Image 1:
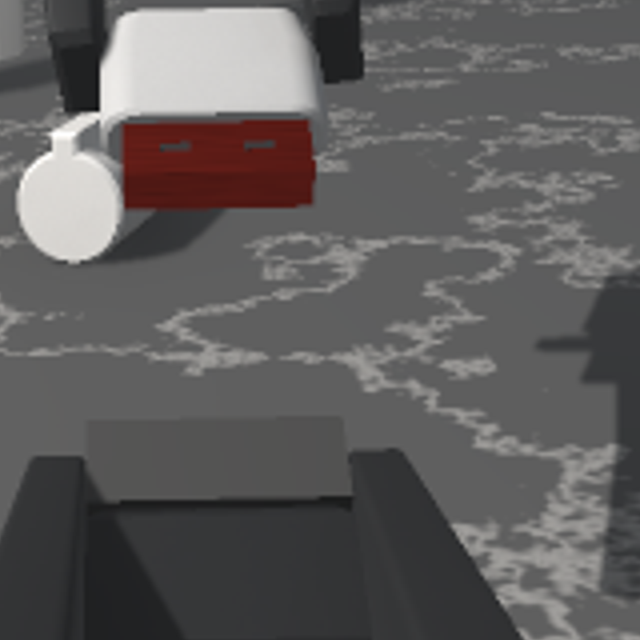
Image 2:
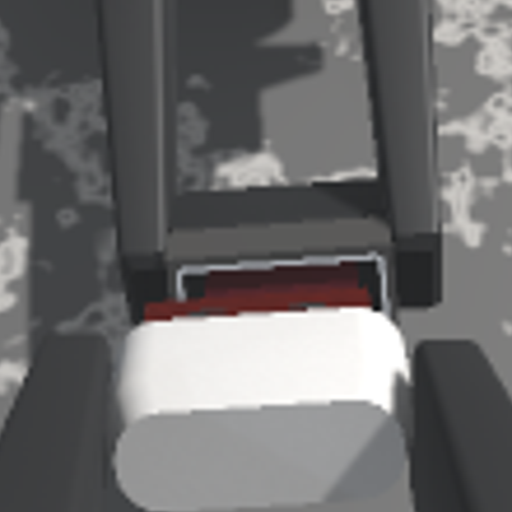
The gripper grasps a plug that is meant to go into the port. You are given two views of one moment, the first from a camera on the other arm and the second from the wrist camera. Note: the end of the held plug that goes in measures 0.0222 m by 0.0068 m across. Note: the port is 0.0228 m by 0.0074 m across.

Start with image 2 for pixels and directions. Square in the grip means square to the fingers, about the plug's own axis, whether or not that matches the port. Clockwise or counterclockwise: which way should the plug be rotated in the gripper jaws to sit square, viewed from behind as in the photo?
Clockwise
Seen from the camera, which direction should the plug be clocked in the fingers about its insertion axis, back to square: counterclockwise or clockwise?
clockwise
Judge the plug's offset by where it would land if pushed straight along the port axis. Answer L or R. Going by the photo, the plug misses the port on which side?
L
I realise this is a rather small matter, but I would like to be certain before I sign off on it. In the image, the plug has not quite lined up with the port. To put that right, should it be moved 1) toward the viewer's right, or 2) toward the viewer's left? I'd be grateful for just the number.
1
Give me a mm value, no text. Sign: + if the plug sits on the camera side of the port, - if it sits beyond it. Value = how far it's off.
8
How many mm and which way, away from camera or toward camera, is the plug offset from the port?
8 mm toward the camera.
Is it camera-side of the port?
Yes.
